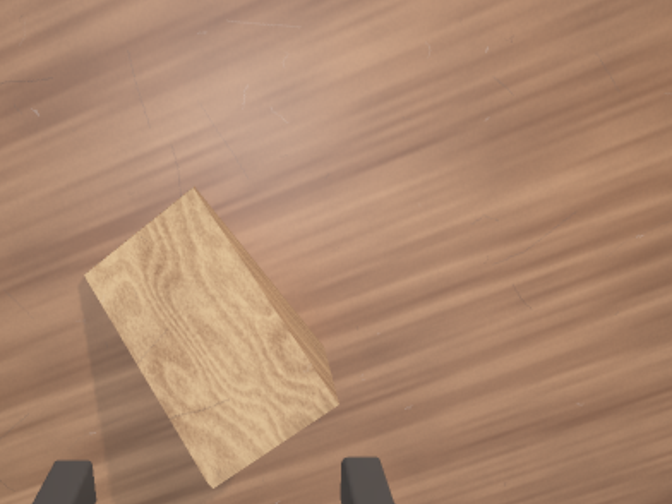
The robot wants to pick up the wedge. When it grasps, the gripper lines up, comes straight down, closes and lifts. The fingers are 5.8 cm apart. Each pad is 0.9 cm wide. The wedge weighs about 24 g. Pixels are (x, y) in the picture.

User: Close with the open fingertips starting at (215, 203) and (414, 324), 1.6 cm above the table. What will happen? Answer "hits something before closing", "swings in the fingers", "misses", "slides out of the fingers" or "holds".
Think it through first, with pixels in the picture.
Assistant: Way in: clear.
Between the pads: nothing. They close 0.7 cm to the side of it.
Answer: misses
